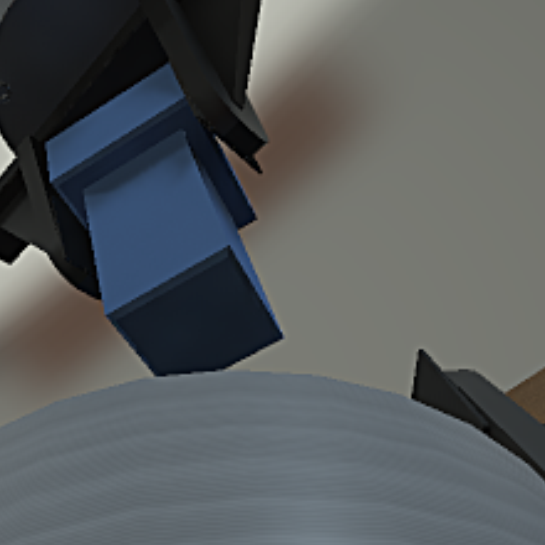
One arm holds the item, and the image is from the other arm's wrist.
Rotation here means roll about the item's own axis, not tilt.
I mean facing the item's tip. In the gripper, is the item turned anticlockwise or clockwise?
clockwise
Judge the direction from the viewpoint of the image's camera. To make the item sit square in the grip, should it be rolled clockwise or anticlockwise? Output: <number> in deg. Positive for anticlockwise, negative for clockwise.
17
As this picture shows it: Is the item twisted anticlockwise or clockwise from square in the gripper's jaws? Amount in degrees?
clockwise, 17°
